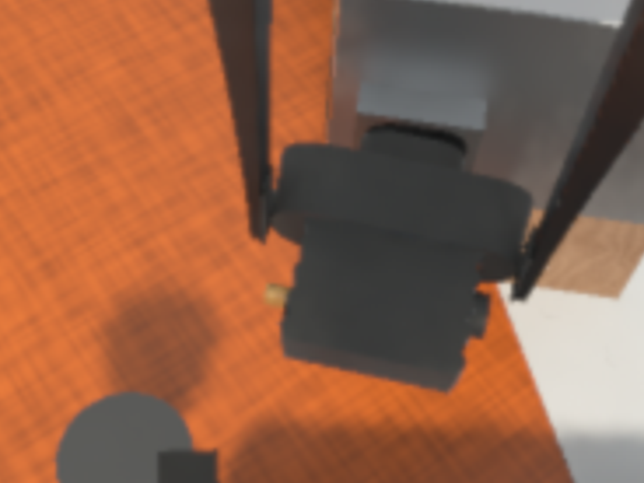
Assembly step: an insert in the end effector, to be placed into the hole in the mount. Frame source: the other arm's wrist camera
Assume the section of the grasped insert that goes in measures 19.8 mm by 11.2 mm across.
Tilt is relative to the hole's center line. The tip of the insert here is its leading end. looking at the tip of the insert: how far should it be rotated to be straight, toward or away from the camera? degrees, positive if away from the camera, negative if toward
+8.2°
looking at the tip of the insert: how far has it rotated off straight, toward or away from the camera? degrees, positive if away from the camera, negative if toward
-8.2°
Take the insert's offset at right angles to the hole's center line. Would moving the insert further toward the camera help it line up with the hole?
No
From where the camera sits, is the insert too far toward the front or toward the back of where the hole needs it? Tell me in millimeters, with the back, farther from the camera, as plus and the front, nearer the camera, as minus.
-5.5 mm
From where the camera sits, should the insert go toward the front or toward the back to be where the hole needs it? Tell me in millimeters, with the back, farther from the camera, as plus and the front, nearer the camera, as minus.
+5.5 mm
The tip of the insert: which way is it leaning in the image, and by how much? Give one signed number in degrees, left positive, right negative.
-4.3°
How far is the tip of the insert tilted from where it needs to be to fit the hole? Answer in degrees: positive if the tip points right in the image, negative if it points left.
+4.3°
